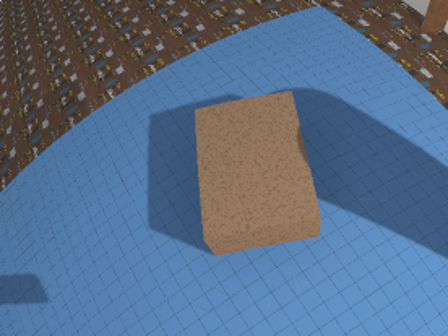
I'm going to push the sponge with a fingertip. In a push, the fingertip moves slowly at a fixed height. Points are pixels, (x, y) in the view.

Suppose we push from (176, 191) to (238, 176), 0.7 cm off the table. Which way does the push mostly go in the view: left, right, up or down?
right

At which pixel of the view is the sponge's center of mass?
(253, 167)

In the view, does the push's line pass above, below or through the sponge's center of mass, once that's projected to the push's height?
Through it

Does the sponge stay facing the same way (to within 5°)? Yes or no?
Yes
